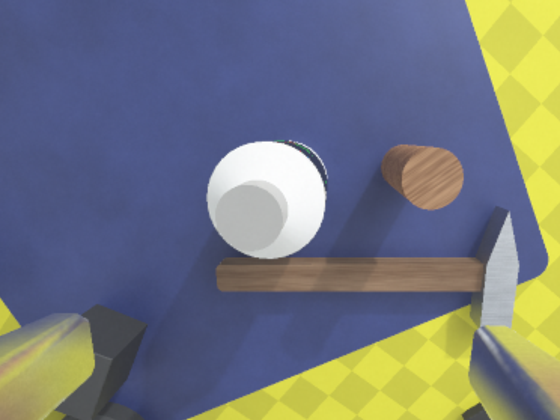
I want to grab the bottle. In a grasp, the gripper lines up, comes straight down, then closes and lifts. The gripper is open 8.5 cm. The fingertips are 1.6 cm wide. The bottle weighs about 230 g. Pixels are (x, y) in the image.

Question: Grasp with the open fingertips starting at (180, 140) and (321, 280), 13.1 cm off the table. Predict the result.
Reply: It's held firmly, and lifts cleanly.
